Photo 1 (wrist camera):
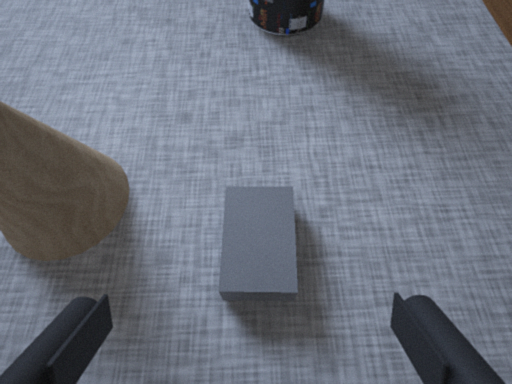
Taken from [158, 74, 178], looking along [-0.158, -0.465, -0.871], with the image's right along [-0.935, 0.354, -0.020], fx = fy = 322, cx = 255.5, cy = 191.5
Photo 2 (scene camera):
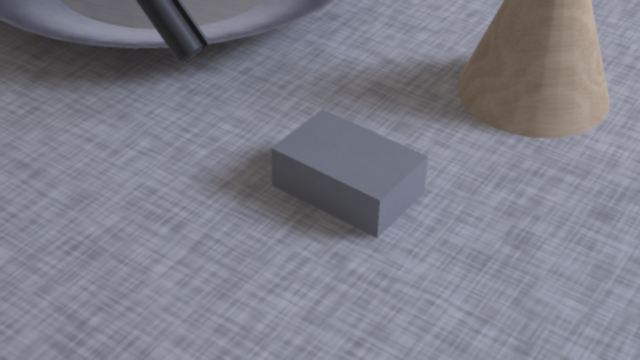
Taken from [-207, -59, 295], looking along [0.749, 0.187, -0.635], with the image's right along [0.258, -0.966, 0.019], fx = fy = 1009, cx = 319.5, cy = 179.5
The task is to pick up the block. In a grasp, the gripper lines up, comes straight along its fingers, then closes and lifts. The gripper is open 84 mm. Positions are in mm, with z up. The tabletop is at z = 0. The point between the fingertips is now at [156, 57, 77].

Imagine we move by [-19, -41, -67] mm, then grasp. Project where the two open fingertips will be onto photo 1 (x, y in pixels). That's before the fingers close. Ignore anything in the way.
[185, 245] and [338, 244]

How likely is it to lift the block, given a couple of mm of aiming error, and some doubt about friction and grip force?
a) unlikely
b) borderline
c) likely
c
